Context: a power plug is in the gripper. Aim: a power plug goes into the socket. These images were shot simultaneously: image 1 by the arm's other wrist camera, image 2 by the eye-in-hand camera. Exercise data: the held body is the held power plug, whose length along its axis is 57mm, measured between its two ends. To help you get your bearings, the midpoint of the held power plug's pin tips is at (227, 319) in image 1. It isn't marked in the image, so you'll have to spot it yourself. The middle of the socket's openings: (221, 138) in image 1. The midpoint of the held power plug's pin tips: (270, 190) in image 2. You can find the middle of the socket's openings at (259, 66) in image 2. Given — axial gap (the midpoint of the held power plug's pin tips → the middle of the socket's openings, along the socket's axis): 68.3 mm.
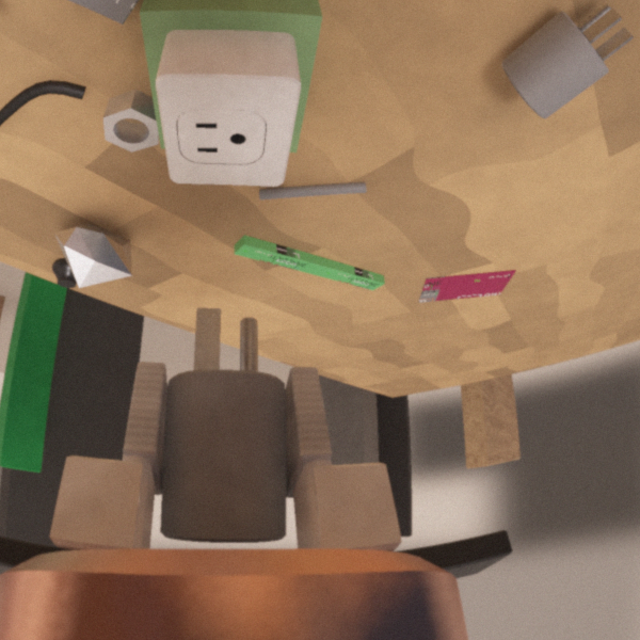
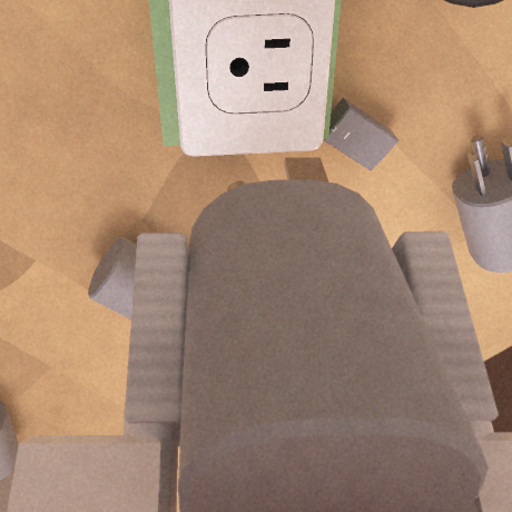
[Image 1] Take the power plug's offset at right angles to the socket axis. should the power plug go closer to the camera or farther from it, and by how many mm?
farther from the camera, 2.6 mm
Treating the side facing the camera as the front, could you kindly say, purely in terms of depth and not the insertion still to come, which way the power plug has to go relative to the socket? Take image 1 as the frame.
Toward the back
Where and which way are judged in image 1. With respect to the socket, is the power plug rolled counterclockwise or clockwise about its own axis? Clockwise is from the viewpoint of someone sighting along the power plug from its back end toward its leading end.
Clockwise
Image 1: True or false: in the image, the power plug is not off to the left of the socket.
True
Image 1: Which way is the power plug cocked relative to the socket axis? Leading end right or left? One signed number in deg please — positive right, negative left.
-1
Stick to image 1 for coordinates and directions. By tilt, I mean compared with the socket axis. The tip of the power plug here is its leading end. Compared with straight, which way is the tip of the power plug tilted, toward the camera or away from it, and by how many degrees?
Away from the camera, 3°
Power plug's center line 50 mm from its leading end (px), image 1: (223, 508)
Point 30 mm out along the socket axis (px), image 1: (217, 206)
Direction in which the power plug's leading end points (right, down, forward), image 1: [0.02, -0.88, 0.48]
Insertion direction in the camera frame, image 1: [0.03, -0.91, 0.42]
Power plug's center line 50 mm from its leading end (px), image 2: (316, 441)
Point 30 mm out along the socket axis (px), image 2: (271, 102)
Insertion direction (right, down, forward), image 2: [-0.02, -0.55, 0.83]
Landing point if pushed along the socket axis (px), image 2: (244, 75)
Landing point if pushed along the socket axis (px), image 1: (233, 134)
